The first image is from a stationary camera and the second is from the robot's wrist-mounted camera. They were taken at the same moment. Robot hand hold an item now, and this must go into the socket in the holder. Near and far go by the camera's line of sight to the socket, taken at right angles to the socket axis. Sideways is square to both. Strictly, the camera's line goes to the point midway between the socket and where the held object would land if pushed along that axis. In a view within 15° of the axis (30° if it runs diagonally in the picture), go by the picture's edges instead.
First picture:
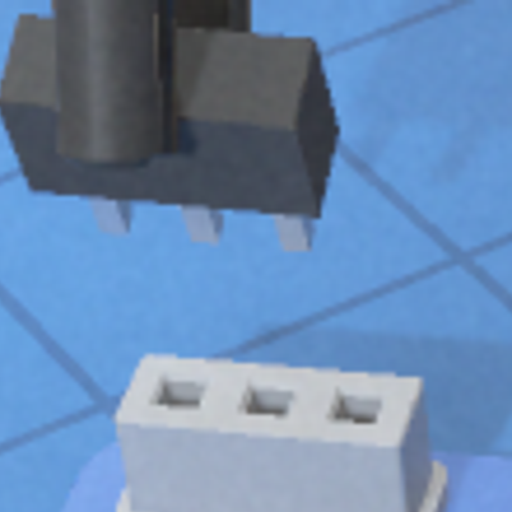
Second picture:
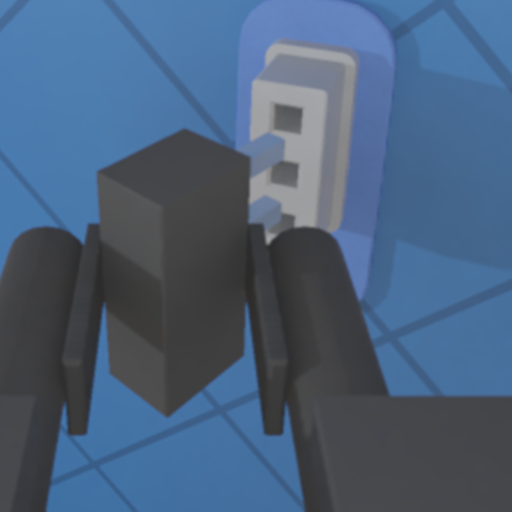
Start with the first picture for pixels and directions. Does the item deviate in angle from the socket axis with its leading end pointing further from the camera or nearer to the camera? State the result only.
further
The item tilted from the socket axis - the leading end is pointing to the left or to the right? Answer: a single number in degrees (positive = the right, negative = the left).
6
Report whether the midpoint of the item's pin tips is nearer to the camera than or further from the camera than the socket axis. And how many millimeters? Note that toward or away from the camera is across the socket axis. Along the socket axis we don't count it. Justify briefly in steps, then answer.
The first picture: leading end at (207, 230), socket at (269, 398)
The second picture: leading end at (272, 207), socket at (283, 175)
Let g be the gap along the axis, d the offset away from the first picture's camera, and s the offset to the right in the first picture
s ≈ -4.8 mm
In the first picture it looks 21.5 mm out along the axis: 0.81 g + 0.59 d = 21.5
In the second picture it looks 5.6 mm out along the axis: 0.55 g - 0.57 d + 0.61 s = 5.6
Solving: g = 22.0 mm, d = 6.3 mm
Final answer: further, 6.3 mm
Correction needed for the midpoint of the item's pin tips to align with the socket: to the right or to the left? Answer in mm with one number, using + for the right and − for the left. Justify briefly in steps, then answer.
Leading end at (207, 230), socket at (269, 398)
Gap along the axis ≈ 22.1 mm
Pushed straight in, it lands at (229, 374)
Its miss has a component of 36.4 px to the left
Scale that way ≈ 7.62 px/mm
Offset = 36.4 / 7.62 = 4.8 mm
Final answer: 4.8
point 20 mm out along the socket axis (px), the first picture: (251, 268)
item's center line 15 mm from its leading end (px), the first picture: (184, 158)
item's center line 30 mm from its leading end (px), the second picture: (144, 292)
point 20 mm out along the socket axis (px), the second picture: (251, 228)
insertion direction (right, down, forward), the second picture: [0.40, -0.39, 0.83]
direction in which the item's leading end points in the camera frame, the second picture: [0.70, -0.32, 0.64]
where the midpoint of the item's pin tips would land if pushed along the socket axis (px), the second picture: (307, 149)
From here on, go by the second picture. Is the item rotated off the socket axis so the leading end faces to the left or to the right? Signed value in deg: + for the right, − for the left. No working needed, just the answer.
19
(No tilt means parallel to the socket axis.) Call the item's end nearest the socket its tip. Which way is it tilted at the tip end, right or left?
right
